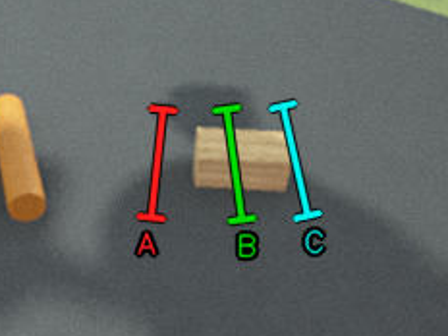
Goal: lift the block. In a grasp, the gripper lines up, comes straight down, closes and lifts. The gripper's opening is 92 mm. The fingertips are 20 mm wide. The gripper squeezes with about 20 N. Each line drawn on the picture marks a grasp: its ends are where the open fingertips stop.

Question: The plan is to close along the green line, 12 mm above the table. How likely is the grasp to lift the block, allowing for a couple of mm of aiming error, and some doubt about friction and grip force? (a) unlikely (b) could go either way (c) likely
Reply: c
